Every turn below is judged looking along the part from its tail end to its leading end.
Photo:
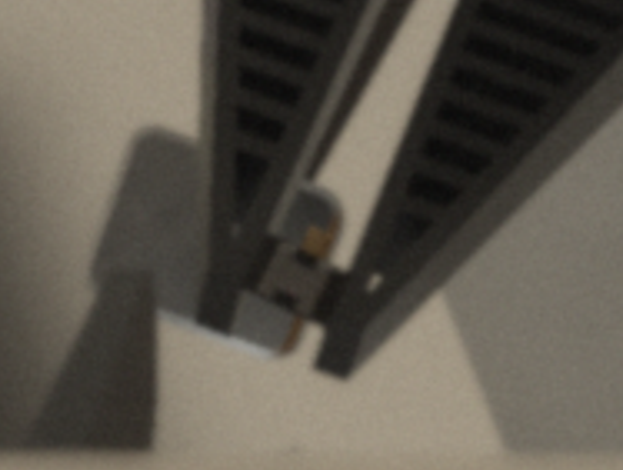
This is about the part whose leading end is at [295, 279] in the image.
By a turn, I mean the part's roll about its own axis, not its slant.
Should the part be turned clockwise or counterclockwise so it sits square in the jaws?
clockwise
